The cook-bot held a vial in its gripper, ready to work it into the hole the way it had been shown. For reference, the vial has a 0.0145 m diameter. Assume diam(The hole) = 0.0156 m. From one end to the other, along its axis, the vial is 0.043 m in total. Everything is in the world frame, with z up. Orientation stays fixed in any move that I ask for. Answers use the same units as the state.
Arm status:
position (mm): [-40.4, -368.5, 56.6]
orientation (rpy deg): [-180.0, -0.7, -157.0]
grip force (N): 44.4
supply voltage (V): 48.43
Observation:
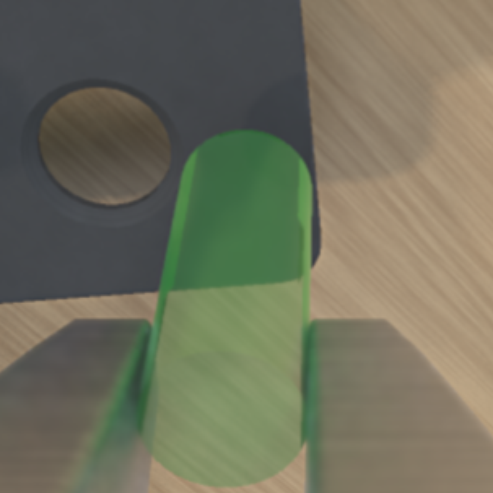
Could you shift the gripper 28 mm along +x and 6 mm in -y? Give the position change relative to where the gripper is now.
[28.0, -6.0, 0.0]

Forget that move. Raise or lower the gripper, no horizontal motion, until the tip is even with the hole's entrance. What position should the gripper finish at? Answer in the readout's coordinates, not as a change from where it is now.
[-40.4, -368.5, 49.1]
